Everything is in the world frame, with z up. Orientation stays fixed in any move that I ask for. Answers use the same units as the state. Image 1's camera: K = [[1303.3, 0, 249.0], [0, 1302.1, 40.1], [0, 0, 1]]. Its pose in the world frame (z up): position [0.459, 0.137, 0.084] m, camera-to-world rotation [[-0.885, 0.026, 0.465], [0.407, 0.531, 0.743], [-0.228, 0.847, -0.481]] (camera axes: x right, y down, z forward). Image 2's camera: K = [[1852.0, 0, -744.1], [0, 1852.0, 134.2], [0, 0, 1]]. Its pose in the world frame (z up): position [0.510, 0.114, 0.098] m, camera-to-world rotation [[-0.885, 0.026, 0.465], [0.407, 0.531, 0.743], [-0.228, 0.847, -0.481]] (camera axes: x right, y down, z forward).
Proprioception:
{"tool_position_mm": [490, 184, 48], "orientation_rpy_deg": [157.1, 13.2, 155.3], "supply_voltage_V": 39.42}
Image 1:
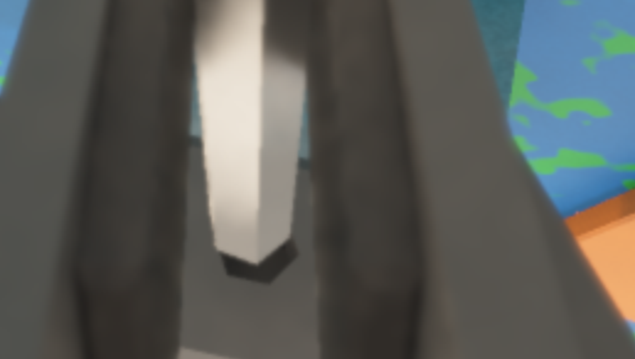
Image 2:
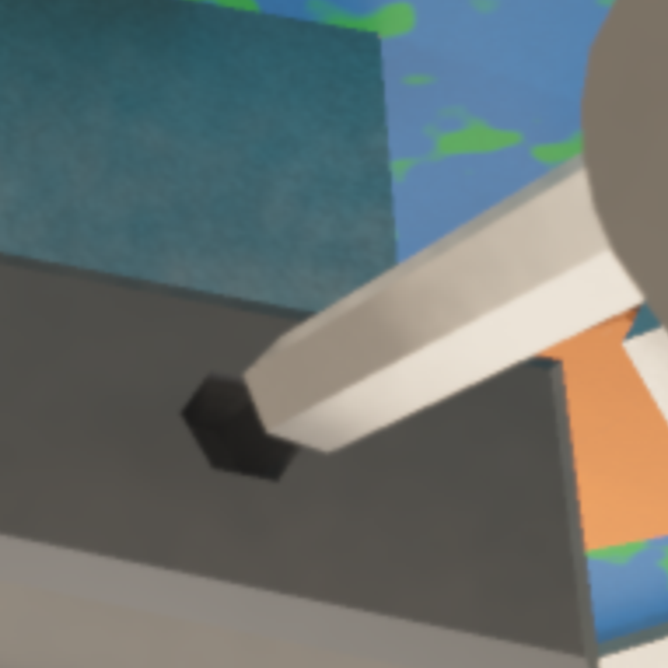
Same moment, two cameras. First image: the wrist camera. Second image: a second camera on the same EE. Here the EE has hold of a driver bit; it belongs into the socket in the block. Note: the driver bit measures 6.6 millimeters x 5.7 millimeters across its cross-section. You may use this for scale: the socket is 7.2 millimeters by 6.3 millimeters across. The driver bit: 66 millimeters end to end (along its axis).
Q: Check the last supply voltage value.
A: 39.42 V
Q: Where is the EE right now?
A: [490, 184, 48]
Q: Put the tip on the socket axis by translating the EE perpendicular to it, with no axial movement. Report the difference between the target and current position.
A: [0, 0, -1]
